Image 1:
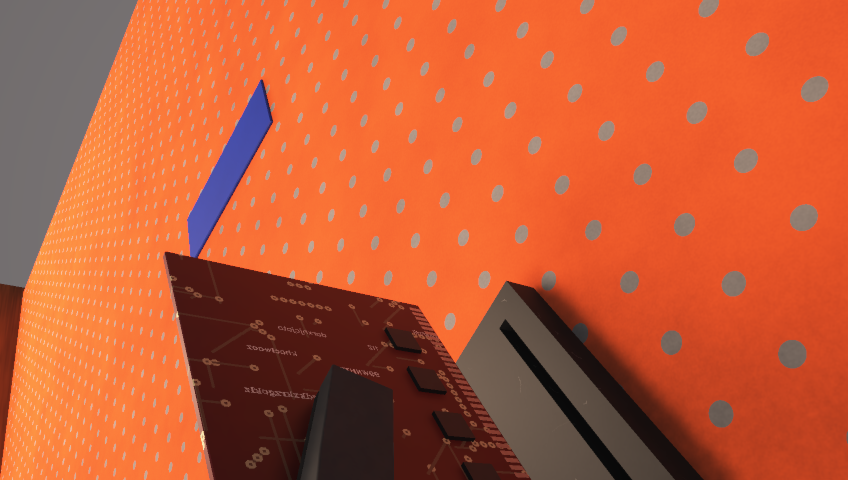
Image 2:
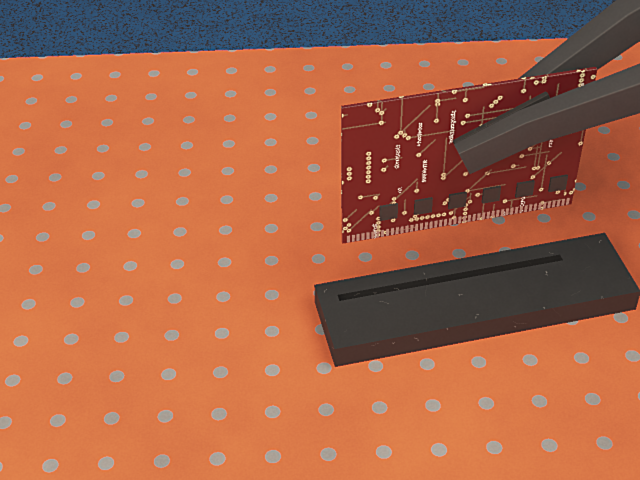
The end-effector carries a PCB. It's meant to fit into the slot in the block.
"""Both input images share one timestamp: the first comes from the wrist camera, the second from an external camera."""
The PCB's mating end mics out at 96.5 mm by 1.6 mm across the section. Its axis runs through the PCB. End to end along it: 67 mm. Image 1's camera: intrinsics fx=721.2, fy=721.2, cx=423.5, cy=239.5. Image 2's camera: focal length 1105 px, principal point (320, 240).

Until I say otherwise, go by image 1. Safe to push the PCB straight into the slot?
Yes. It's lined up and straight, so push it straight in.
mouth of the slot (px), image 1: (599, 449)
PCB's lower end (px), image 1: (503, 441)
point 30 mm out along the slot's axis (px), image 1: (506, 440)
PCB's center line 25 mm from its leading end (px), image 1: (408, 432)
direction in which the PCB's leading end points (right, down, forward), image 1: [0.80, 0.22, 0.56]
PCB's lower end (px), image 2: (458, 222)
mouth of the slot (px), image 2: (451, 277)
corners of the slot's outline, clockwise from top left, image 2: (338, 294), (558, 254), (561, 260), (340, 300)
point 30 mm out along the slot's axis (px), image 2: (456, 225)
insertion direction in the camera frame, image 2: [0.02, 0.72, 0.69]
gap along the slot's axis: 31 mm
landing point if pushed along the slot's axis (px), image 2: (453, 277)
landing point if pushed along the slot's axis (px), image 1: (601, 450)
